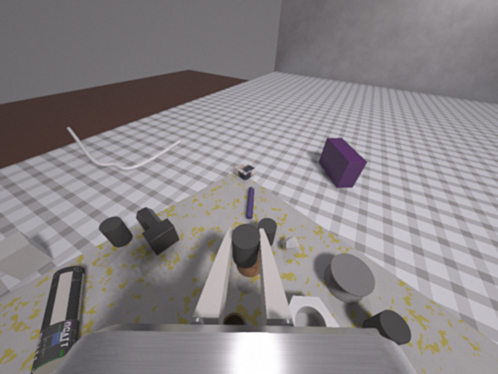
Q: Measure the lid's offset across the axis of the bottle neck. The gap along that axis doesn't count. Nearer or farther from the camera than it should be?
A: farther
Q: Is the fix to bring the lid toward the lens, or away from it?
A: Toward the lens, 45.1 mm.
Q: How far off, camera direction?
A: 45.1 mm too far from the camera.
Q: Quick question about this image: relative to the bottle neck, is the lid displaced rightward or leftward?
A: It's displaced rightward.
